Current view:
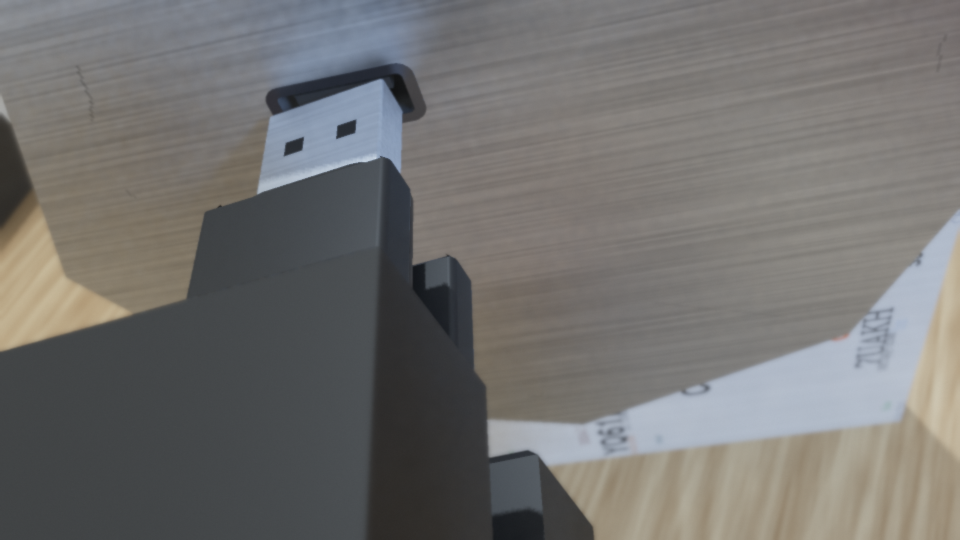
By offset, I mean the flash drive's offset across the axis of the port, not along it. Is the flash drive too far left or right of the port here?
left
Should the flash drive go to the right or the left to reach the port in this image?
The right
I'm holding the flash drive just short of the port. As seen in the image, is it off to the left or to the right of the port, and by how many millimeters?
To the left, 1 mm
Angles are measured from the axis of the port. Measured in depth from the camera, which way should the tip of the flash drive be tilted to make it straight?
Toward the camera
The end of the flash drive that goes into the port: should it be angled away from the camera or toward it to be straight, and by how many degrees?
Toward the camera, 2°
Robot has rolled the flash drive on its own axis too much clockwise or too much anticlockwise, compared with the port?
anticlockwise
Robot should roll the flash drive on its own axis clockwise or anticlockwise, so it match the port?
clockwise
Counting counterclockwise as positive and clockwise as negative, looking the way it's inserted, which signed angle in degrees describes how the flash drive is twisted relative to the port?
8°
